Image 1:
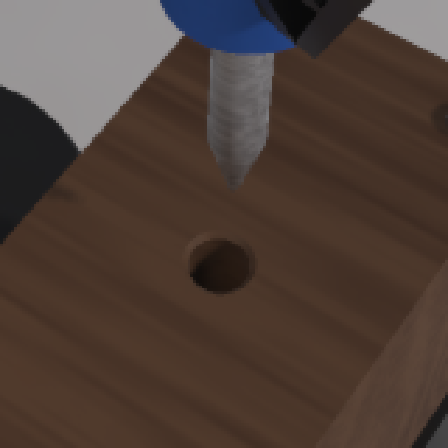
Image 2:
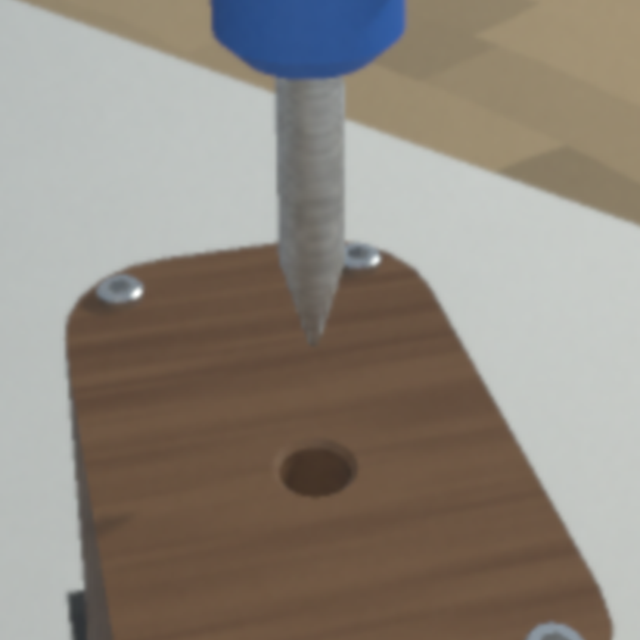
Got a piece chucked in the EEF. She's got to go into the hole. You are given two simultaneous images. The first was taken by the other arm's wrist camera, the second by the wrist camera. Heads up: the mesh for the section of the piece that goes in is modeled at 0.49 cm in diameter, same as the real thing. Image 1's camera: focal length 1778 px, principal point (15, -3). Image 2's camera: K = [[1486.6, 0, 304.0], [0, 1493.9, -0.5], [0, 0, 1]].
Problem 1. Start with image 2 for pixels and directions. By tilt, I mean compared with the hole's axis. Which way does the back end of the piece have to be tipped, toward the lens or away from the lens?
Toward the lens
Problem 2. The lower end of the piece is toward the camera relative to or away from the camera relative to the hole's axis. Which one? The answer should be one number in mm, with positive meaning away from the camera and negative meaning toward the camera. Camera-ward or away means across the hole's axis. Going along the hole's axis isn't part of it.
1.6
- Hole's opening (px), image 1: (218, 262)
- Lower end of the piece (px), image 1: (233, 188)
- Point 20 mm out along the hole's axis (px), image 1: (222, 133)
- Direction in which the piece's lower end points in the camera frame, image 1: [0.05, 0.67, 0.74]
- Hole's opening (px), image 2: (315, 466)
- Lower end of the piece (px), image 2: (313, 343)
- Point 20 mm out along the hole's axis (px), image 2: (315, 244)
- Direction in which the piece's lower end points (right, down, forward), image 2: [0.02, 0.93, 0.36]
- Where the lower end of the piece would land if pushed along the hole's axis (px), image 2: (313, 453)
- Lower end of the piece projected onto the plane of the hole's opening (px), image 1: (230, 251)
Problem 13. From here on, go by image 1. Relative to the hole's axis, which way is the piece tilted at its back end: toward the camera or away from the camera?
Away
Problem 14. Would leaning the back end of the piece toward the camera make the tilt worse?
No
